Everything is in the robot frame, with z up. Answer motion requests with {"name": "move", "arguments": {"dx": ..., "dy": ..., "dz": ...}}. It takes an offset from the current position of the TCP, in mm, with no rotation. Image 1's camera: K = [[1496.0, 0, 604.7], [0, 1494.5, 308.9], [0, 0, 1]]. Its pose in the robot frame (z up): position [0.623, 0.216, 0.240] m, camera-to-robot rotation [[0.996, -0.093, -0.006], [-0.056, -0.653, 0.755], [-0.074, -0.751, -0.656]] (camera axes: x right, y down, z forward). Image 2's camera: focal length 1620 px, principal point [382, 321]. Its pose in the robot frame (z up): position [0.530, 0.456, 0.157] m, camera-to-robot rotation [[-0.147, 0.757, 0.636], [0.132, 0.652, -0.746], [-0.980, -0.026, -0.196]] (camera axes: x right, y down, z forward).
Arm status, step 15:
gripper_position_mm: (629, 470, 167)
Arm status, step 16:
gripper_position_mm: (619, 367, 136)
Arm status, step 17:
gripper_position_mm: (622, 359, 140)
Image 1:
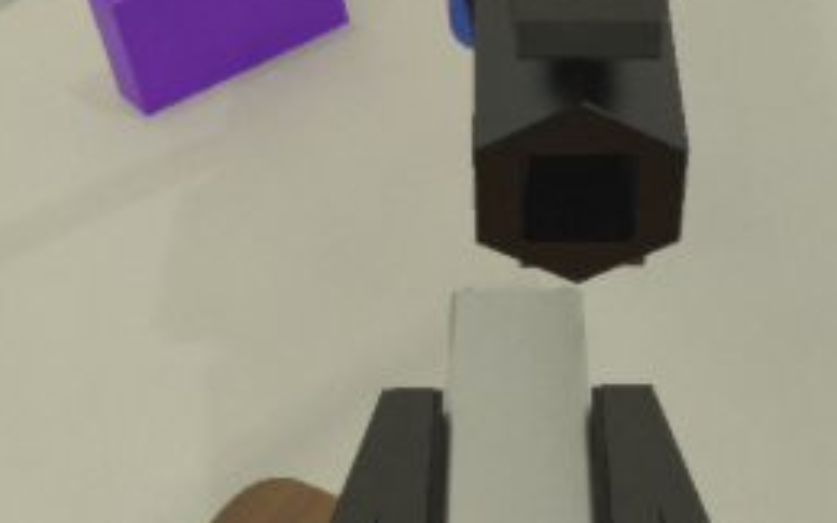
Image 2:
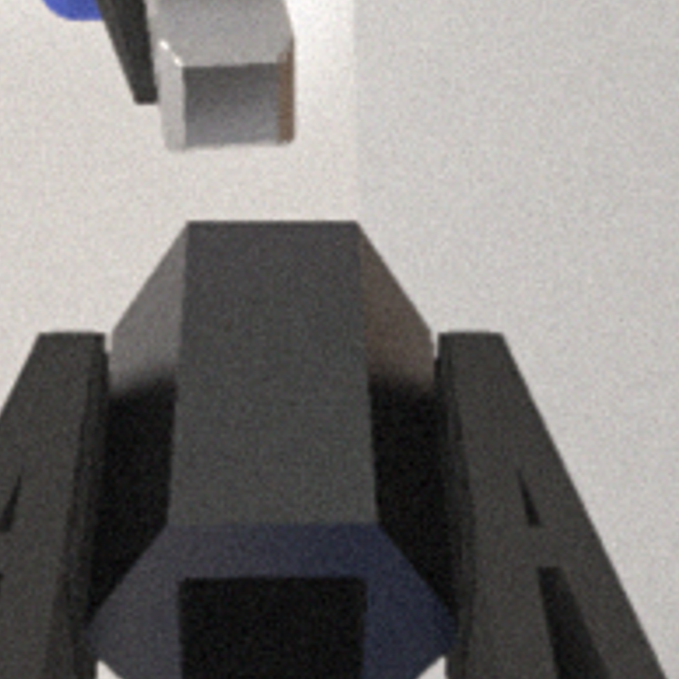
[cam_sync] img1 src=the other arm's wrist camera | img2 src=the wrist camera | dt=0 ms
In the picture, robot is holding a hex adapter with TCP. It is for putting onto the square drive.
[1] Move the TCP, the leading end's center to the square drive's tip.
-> {"name": "move", "arguments": {"dx": -7, "dy": -24, "dz": 3}}

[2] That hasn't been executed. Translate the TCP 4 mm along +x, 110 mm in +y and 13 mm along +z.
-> {"name": "move", "arguments": {"dx": 4, "dy": 110, "dz": 13}}
